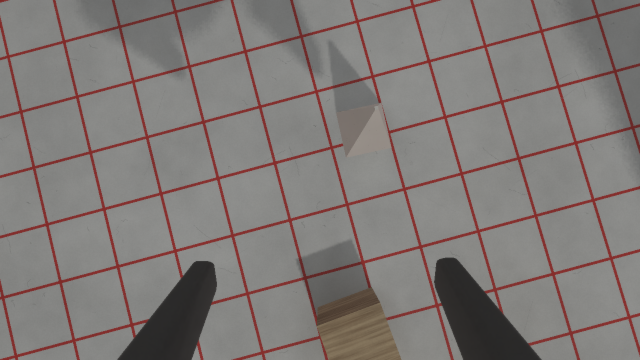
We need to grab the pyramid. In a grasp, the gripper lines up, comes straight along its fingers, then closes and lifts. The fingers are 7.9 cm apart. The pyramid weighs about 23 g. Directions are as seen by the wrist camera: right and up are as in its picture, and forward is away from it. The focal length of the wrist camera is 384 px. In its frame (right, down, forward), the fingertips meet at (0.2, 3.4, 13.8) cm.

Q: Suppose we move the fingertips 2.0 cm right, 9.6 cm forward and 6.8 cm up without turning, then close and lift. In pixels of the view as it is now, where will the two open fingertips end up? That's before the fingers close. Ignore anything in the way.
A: (290, 124) and (420, 122)

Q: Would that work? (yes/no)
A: yes

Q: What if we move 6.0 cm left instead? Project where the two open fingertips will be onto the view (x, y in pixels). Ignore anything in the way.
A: (49, 275) and (268, 272)

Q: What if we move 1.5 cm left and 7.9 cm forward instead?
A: (226, 240) and (366, 238)

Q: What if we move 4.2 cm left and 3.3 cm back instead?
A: (30, 304) and (316, 300)
